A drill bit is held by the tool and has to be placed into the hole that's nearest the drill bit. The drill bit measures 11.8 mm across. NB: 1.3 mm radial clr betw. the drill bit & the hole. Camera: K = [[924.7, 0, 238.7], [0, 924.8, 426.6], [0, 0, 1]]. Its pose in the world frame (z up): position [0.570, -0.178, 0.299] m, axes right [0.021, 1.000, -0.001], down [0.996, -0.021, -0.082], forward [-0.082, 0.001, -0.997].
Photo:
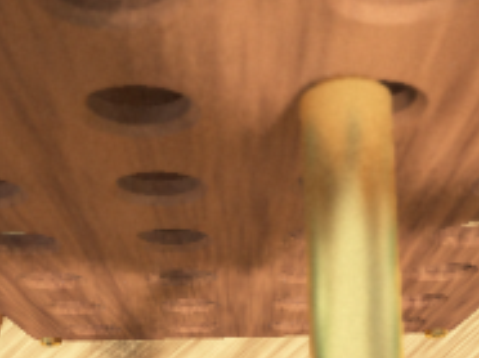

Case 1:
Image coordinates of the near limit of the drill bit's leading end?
(343, 74)
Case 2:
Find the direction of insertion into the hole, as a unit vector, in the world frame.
[-1.00, 0.00, 0.00]
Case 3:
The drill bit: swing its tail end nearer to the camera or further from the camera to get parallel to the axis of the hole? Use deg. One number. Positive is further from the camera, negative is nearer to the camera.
2
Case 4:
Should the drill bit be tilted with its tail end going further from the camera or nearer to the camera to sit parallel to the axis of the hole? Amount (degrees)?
further, 2°
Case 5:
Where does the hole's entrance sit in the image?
(364, 108)
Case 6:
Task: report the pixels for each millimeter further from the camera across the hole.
3.0
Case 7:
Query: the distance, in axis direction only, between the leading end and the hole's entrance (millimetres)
0.4 mm
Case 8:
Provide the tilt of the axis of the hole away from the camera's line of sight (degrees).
67°
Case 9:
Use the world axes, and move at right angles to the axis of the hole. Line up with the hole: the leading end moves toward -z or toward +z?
-z
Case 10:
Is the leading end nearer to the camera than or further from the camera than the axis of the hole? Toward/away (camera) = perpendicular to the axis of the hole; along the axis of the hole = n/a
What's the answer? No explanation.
nearer
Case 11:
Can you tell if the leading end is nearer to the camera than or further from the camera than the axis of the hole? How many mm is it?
nearer, 6.3 mm
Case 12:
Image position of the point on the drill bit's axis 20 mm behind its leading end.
(351, 239)
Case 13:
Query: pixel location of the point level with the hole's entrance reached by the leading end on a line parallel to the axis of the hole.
(344, 90)
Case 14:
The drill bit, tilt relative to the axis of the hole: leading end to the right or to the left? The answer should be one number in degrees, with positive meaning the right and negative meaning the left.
-1
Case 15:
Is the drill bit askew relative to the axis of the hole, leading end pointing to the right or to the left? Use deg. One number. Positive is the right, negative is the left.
-1
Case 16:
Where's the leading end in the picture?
(344, 92)
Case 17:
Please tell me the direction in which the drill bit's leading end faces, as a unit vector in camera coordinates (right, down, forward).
[-0.03, -0.99, 0.12]
